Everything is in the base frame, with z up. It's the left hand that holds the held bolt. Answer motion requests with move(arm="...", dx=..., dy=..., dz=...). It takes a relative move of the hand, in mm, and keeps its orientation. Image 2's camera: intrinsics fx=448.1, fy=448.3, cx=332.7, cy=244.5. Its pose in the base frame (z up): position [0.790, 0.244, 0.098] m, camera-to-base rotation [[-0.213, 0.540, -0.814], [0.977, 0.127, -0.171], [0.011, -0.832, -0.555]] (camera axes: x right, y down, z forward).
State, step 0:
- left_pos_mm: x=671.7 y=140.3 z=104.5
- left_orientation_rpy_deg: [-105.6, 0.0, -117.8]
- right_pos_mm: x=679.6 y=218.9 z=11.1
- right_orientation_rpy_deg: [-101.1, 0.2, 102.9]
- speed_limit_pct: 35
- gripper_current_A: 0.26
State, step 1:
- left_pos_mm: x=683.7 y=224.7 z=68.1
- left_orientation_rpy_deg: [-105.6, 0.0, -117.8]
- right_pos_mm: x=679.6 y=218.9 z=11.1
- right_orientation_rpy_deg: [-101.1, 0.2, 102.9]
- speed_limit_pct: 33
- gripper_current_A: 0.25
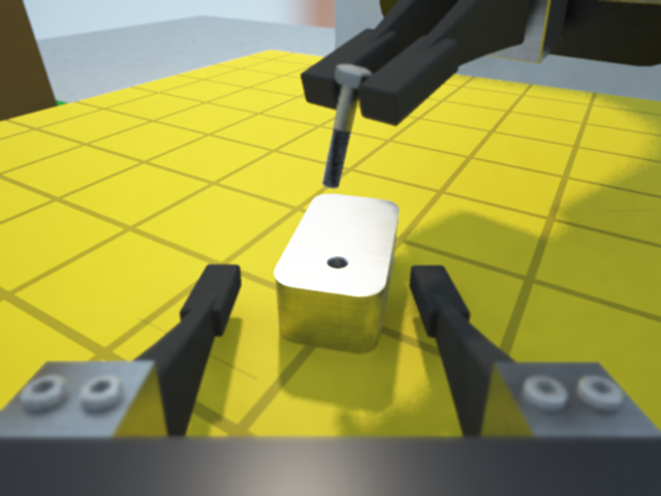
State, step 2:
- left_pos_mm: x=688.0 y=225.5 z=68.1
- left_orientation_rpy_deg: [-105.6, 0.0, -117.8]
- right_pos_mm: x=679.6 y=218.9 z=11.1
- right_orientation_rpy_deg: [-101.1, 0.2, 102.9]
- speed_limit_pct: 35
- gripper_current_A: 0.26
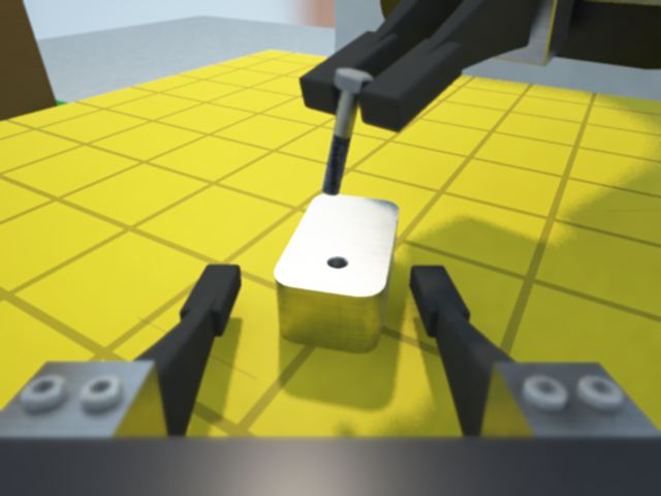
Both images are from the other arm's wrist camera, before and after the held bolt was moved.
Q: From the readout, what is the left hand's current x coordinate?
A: 688.0 mm
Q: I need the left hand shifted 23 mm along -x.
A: move(arm="left", dx=-23.0, dy=0.0, dz=0.0)
